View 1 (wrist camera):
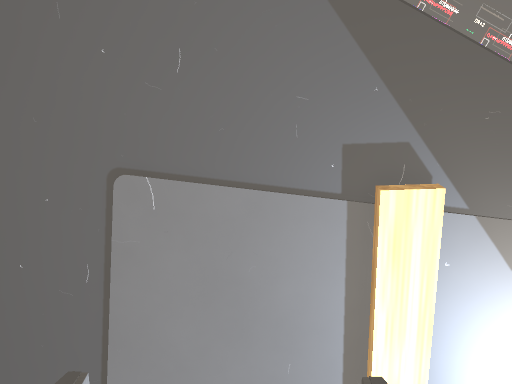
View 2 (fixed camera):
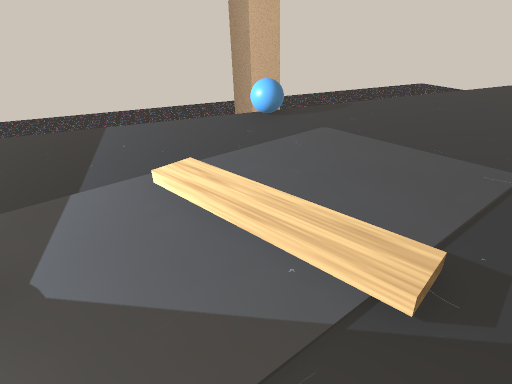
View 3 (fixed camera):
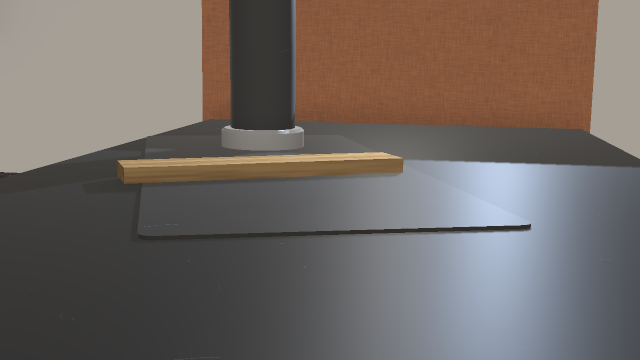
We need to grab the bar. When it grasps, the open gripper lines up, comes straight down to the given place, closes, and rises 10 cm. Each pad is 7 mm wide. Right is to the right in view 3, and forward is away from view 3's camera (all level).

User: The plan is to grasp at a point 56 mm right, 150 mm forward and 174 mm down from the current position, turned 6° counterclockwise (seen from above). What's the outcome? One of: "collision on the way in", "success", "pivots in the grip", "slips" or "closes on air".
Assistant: success
